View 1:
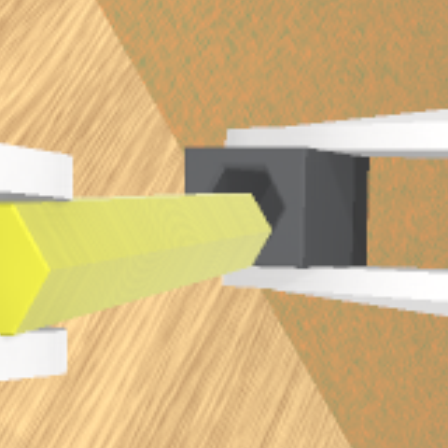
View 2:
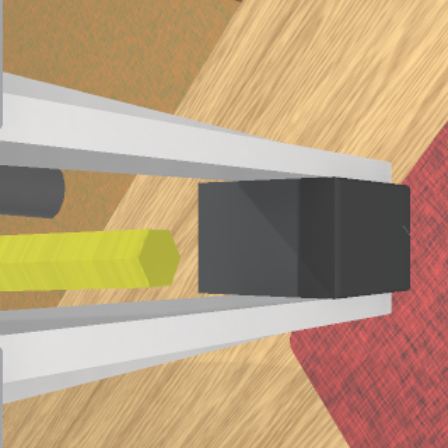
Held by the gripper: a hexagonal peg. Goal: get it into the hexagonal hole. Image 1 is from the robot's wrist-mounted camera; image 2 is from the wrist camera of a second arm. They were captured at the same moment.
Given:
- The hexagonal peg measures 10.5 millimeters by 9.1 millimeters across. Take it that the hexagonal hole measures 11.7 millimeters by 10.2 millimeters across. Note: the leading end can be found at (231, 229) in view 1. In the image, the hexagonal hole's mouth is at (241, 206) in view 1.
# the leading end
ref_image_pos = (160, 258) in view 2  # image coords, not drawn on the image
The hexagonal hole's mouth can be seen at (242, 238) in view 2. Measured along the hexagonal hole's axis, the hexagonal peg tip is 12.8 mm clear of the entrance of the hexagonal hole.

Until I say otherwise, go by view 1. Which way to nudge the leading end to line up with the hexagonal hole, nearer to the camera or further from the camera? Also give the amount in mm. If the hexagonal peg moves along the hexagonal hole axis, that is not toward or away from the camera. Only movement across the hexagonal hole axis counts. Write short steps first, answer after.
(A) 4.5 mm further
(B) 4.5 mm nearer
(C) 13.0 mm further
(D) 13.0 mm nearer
View 1: leading end at (231, 229), hexagonal hole at (241, 206)
View 2: leading end at (160, 258), hexagonal hole at (242, 238)
Let g be the gap along the axis, d the offset away from view 1's camera, and s the offset downward in view 1
s ≈ 3.1 mm
In view 1 it looks 1.2 mm out along the axis: 0.42 g + 0.91 d - 0.02 s = 1.2
In view 2 it looks 12.2 mm out along the axis: 0.71 g - 0.71 d - 0.01 s = 12.2
Solving: g = 12.7 mm, d = -4.5 mm
Answer: A

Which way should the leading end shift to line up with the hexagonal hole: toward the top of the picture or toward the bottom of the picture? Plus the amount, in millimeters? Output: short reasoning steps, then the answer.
Leading end at (231, 229), hexagonal hole at (241, 206)
Gap along the axis ≈ 12.8 mm
Pushed straight in, it lands at (272, 230)
Its miss has a component of 23.3 px toward the bottom of the picture
Scale that way ≈ 7.5 px/mm
Offset = 23.3 / 7.5 = 3.1 mm
Answer: 3.1 mm up

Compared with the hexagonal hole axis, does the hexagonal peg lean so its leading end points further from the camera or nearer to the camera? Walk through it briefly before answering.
If it were straight, the hexagonal peg would be seen about 25° from end-on
It's seen about 12° from end-on
Its back end leans 25 - 12 = 13° nearer to the camera, so its leading end points further from the camera
Answer: further

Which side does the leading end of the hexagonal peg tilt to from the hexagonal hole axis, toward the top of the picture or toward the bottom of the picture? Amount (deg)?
2 deg up
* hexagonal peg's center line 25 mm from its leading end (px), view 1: (182, 237)
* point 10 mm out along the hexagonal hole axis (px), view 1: (209, 204)
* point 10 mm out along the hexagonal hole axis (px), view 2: (196, 238)
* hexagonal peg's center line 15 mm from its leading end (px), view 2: (79, 260)
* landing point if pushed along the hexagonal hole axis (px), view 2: (219, 259)

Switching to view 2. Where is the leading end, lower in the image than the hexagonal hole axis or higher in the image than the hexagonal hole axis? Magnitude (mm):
3.3 mm lower
